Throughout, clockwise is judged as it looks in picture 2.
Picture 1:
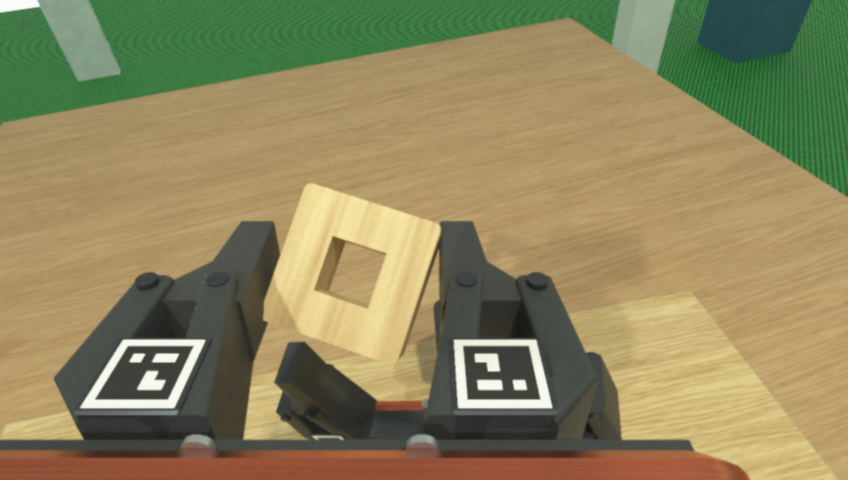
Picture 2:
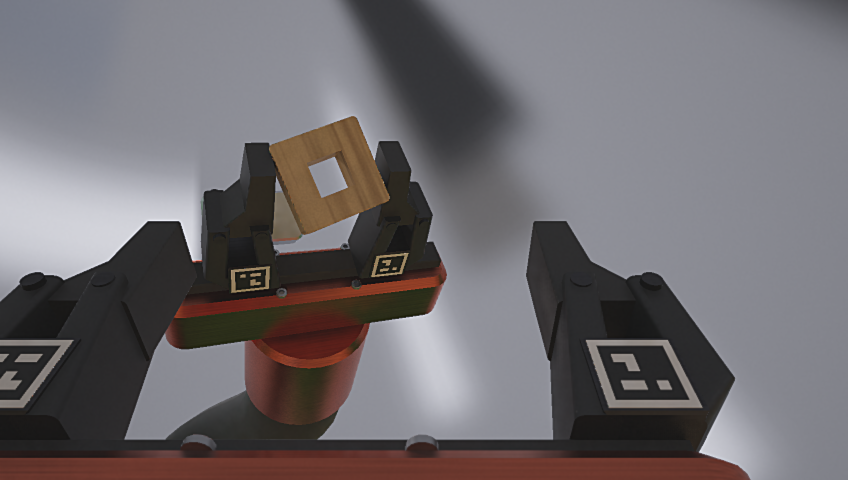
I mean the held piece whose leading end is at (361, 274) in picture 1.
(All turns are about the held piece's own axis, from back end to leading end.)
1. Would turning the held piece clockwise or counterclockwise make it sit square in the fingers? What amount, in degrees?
Clockwise, 18.4°
